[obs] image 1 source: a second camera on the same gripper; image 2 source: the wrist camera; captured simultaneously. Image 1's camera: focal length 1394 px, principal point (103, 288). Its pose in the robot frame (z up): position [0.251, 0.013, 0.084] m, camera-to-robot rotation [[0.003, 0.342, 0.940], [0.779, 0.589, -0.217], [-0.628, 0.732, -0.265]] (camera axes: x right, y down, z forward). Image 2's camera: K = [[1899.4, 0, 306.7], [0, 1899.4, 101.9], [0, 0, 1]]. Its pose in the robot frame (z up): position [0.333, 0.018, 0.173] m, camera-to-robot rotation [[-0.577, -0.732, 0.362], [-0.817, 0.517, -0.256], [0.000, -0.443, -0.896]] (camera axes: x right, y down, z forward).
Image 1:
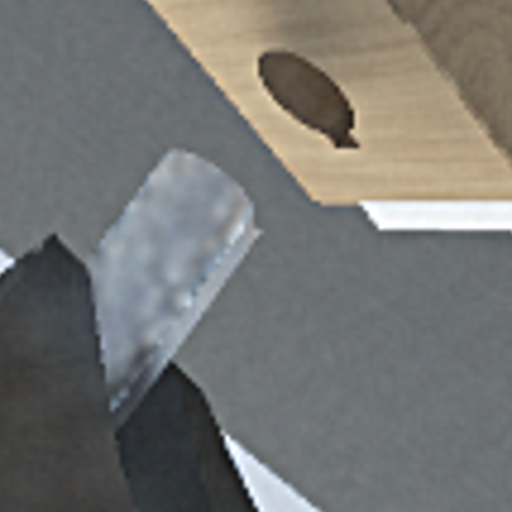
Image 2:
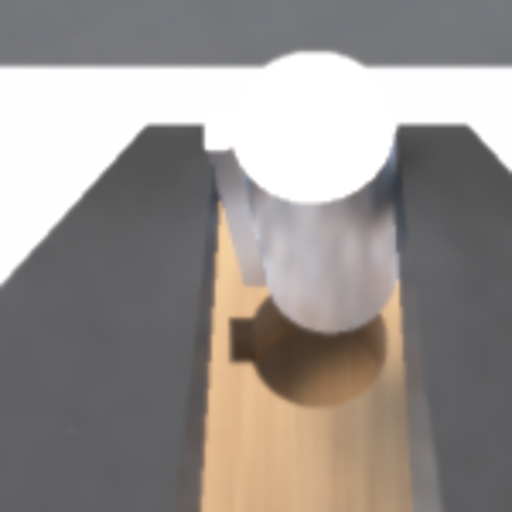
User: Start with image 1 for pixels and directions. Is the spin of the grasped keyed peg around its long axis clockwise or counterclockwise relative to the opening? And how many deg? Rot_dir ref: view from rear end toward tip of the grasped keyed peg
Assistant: 0°
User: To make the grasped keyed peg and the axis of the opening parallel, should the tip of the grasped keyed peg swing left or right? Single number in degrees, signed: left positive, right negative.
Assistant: -4
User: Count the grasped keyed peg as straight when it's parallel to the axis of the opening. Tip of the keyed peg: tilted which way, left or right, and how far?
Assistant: 4° to the left
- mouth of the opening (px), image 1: (305, 93)
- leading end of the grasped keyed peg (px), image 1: (208, 186)
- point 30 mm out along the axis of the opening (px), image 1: (118, 314)
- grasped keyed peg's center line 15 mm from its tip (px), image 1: (121, 305)
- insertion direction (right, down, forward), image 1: [0.63, -0.73, 0.26]
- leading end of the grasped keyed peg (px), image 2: (332, 268)
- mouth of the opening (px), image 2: (318, 340)
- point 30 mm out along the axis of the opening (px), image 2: (320, 200)
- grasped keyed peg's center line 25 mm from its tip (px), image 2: (315, 145)
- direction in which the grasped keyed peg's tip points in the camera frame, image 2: [0.06, 0.41, 0.91]
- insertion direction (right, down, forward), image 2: [0.00, 0.44, 0.90]
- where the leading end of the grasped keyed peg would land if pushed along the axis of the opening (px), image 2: (330, 328)
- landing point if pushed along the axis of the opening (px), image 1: (293, 87)
